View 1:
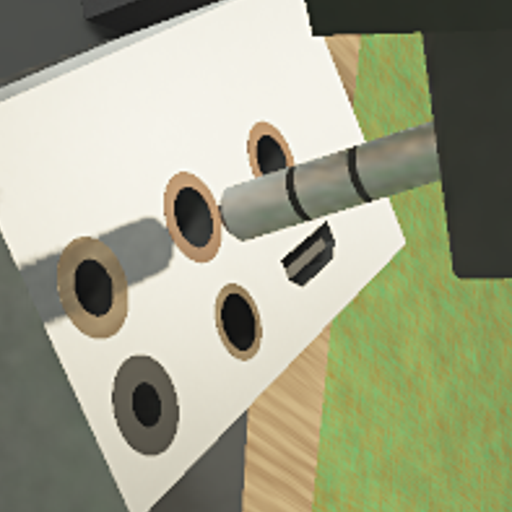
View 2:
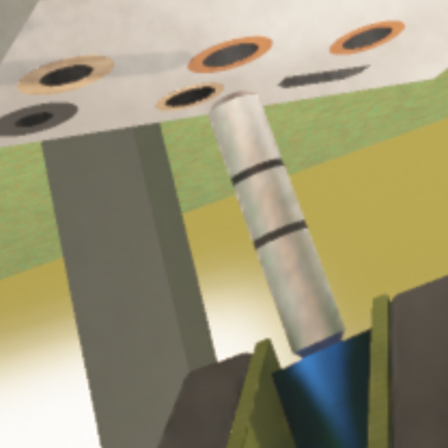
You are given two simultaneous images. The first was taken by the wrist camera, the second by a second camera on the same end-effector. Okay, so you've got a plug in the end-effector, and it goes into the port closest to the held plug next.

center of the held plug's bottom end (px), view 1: (229, 216)
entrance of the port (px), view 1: (193, 217)
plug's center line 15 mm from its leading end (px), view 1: (348, 178)
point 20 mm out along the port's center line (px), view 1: (343, 171)
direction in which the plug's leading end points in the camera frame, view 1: [-0.92, 0.29, 0.26]
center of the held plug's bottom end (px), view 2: (230, 98)
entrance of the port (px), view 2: (230, 54)
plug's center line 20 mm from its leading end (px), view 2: (289, 261)
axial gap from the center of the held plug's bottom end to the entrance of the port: 5 mm
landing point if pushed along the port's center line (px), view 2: (219, 58)
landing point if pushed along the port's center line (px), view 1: (191, 227)

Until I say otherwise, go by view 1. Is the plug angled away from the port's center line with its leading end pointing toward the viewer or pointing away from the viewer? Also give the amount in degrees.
5.1 deg toward

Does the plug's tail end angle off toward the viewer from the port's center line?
no

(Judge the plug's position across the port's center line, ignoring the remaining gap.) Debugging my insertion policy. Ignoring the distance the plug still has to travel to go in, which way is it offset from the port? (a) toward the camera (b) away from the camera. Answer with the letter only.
a
